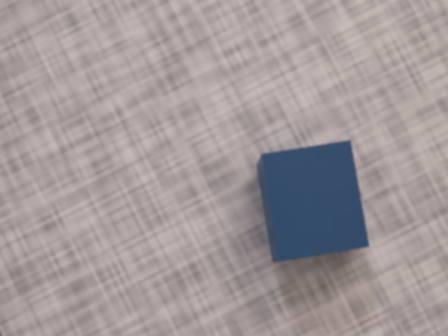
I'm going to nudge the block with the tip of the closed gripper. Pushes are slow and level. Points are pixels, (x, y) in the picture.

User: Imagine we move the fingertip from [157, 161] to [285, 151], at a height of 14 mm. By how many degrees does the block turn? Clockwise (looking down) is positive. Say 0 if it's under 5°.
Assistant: 24
